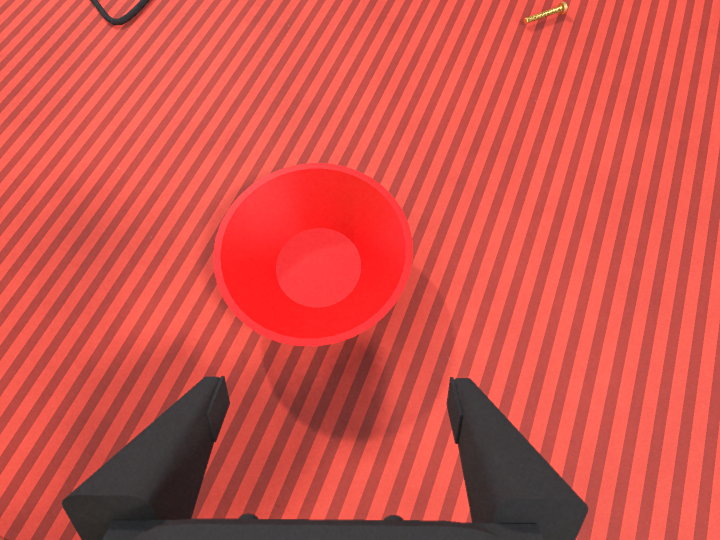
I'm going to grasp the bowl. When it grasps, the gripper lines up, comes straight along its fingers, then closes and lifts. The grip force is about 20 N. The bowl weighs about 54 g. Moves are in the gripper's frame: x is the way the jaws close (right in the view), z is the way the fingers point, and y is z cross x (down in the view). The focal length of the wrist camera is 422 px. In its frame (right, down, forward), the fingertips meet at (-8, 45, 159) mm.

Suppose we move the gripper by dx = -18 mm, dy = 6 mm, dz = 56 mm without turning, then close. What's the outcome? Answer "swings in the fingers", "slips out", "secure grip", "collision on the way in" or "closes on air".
slips out

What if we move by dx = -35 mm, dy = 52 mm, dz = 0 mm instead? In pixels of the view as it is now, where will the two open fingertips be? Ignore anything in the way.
(167, 476) and (356, 478)

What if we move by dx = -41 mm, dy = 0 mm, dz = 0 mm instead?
(118, 388) and (337, 390)

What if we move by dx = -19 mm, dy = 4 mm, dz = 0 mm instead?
(179, 397) and (395, 398)

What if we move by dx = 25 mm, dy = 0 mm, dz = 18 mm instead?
(299, 357) and (500, 358)

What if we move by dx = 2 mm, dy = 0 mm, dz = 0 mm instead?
(233, 388) and (454, 390)

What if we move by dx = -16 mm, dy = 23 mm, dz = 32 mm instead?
(221, 375) and (397, 376)
